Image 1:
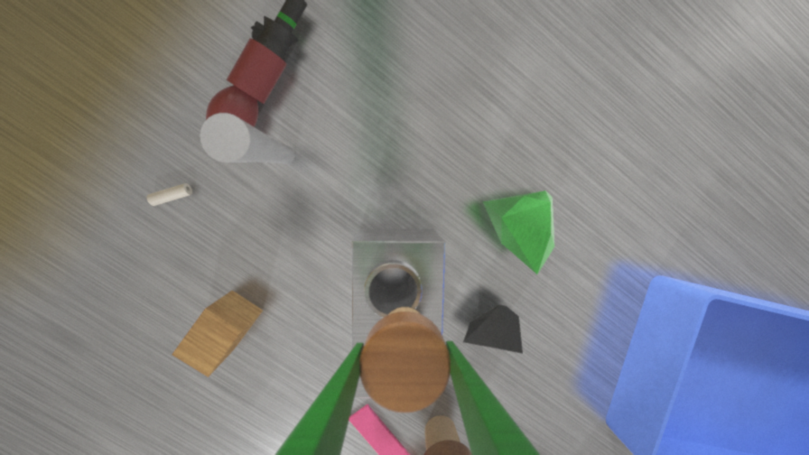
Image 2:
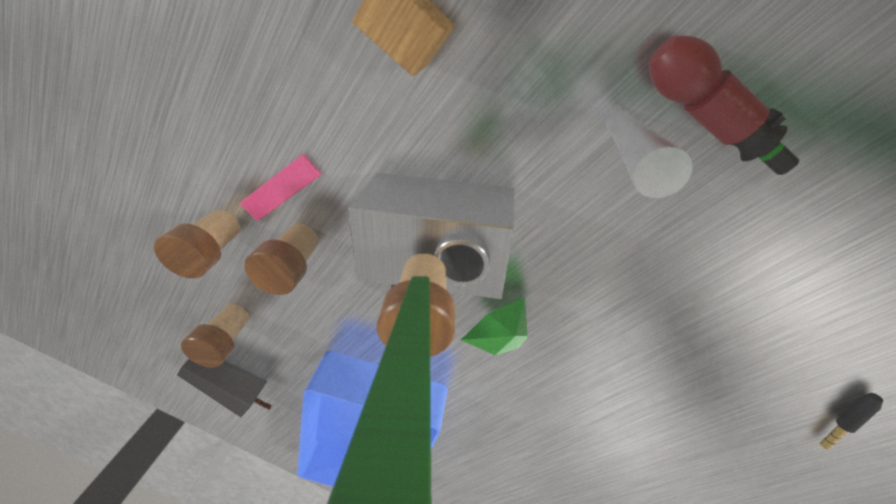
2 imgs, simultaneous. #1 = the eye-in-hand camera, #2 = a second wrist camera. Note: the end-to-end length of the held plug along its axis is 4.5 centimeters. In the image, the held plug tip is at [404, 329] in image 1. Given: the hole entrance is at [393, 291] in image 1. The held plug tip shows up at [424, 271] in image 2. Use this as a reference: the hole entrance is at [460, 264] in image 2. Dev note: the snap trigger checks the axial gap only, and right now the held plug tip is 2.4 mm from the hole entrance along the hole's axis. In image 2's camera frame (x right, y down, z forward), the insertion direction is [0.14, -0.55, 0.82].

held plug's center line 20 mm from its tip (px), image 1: [404, 343]
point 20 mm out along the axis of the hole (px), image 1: [393, 306]
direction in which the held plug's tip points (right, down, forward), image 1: [-0.02, 0.00, 1.00]
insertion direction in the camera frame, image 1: [-0.06, -0.12, 0.99]
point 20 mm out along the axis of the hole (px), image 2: [455, 289]
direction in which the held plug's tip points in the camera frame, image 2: [0.02, -0.53, 0.85]
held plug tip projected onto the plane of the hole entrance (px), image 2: [425, 268]
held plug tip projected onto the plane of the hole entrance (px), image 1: [404, 327]
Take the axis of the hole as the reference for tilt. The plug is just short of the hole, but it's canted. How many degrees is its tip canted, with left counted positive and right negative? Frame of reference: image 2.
+6.2°
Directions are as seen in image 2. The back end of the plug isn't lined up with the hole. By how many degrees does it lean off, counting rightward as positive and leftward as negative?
+6.2°
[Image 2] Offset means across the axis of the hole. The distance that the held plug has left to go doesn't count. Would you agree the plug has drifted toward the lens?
No
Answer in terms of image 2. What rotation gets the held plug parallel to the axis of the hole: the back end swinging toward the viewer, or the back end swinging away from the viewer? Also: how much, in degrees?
3.7° away
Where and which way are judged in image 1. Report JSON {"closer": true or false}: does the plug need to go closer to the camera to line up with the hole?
{"closer": true}
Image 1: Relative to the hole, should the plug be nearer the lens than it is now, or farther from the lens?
Nearer
